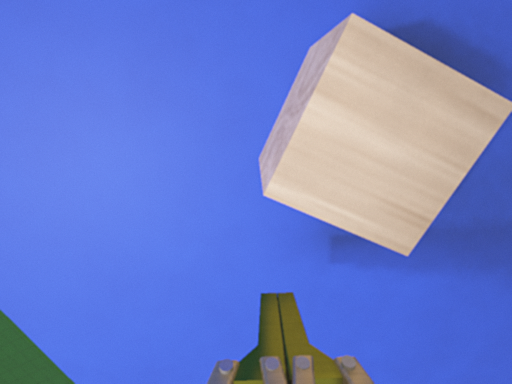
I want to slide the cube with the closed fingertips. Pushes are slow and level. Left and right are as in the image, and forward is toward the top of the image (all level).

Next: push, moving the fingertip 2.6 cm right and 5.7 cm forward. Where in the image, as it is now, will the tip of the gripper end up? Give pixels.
(343, 197)

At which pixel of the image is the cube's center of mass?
(352, 138)

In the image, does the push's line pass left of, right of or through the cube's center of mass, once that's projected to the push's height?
Through it

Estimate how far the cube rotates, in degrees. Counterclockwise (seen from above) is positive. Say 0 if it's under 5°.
0
